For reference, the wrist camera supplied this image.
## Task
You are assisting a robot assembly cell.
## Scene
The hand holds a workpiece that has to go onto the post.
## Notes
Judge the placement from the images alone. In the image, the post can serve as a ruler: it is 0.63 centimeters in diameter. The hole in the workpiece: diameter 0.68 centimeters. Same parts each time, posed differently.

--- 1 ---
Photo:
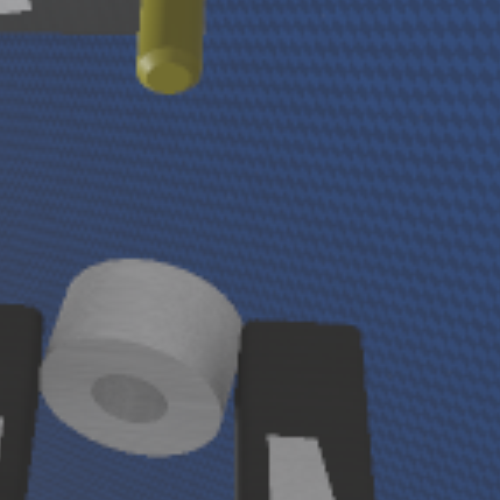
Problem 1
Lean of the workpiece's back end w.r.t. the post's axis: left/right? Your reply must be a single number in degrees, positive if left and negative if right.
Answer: +11
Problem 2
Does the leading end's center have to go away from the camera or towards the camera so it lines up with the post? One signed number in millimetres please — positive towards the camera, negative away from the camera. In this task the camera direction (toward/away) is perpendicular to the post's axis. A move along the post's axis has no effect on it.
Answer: 0.0
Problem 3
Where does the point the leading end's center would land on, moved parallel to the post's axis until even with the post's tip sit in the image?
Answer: (169, 78)

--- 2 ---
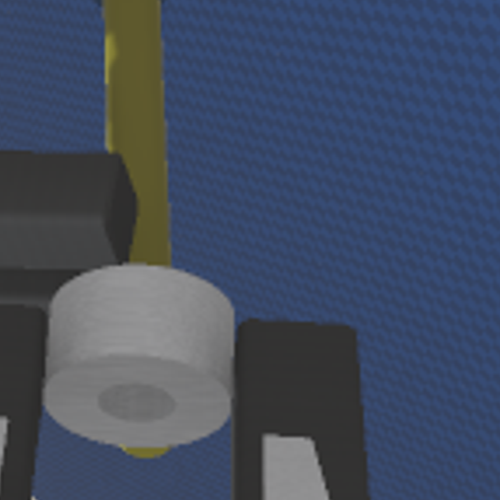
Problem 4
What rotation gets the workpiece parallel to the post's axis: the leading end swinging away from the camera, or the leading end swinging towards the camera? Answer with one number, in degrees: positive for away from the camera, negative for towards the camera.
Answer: -1
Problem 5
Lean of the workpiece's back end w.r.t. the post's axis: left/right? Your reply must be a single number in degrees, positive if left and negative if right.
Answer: +5
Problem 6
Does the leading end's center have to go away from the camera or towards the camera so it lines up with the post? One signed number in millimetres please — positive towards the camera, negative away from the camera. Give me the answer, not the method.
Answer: -27.5
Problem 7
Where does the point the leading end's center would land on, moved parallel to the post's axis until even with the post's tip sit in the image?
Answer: (142, 305)

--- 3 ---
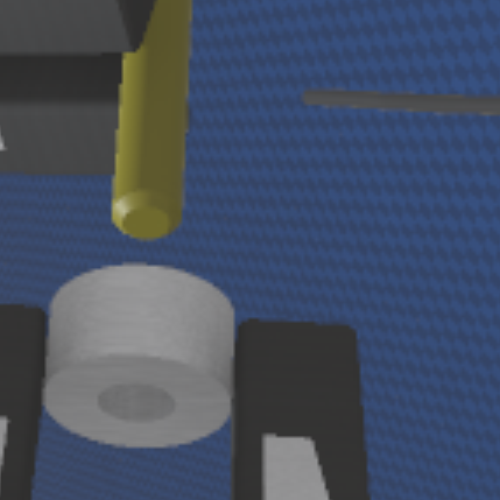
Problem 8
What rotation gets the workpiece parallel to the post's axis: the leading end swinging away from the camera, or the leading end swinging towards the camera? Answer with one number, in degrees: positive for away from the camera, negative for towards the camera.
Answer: +9
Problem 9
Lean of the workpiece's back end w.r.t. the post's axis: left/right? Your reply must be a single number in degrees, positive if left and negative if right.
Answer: 0
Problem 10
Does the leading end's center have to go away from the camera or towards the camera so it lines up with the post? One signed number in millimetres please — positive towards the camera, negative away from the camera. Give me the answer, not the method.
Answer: +3.3
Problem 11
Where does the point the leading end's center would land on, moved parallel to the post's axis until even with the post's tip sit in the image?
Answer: (146, 248)

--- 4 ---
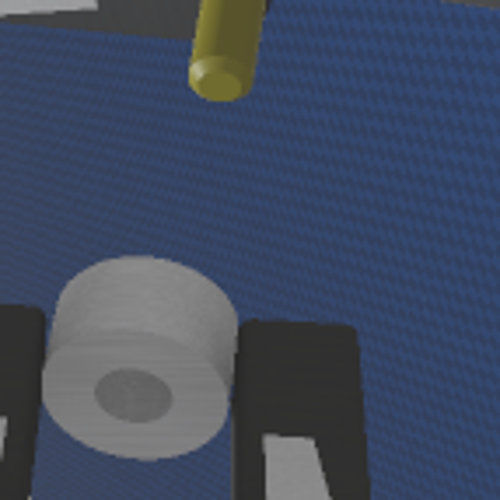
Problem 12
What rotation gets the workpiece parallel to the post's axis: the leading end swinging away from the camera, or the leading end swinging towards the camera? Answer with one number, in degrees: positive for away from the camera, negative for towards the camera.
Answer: -7
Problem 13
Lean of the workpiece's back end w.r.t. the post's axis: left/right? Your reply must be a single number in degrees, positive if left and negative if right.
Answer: 0
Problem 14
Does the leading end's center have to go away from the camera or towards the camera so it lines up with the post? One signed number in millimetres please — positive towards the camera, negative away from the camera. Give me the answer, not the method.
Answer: -0.8
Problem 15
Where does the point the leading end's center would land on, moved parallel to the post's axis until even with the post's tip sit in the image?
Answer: (192, 76)

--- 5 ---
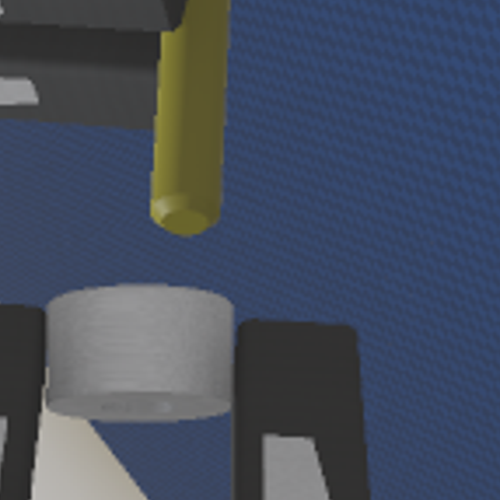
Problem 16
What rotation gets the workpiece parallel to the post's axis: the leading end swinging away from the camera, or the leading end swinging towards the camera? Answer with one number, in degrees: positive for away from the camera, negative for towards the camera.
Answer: +19
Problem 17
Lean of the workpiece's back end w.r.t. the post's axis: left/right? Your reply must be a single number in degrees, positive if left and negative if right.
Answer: -4
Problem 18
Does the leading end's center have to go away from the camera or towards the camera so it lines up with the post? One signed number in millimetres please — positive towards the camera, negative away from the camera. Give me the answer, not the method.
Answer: -1.3
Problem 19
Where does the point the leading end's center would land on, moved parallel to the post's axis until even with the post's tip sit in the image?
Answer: (145, 213)
